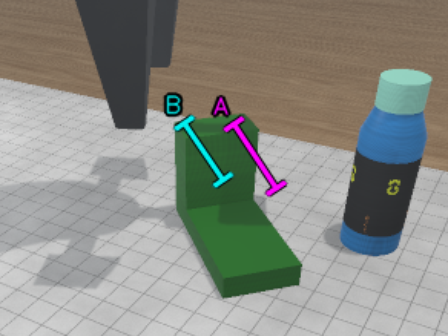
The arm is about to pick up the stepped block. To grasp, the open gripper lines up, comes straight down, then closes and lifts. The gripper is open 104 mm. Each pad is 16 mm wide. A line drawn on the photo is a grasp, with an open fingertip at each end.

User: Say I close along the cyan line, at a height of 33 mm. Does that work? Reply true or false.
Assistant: false
